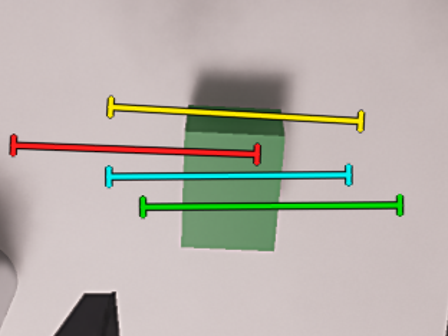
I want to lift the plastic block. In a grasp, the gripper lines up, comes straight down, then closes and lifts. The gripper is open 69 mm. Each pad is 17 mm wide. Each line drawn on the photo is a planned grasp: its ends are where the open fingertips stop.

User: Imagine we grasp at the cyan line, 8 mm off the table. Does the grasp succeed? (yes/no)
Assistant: yes
